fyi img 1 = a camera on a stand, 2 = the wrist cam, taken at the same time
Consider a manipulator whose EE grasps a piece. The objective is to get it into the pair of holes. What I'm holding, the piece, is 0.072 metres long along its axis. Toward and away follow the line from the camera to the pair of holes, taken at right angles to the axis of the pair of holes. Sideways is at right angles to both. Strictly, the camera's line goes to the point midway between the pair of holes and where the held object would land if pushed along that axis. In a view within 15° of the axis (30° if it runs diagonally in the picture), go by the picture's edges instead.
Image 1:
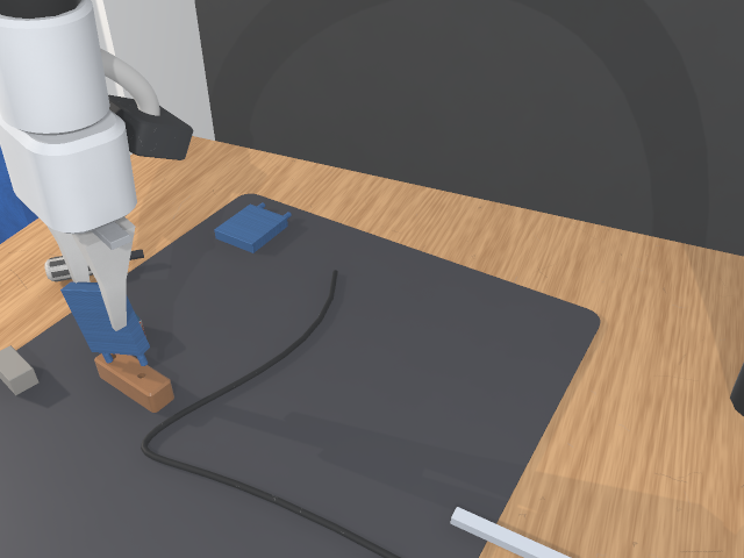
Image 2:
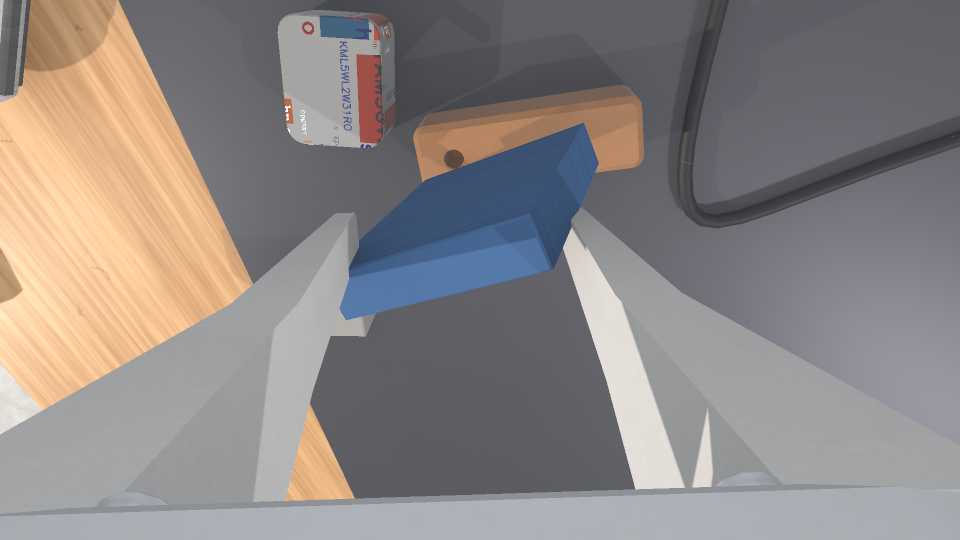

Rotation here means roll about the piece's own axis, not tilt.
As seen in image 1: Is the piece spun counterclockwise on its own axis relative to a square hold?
yes

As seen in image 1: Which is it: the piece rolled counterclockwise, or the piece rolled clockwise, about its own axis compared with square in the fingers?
counterclockwise

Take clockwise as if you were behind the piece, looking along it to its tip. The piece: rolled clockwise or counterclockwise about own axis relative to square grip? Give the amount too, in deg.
25° counterclockwise
